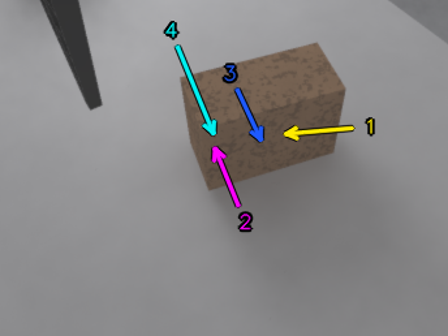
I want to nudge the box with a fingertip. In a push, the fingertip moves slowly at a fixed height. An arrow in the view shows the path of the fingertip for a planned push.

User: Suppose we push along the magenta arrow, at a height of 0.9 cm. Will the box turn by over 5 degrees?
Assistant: Yes
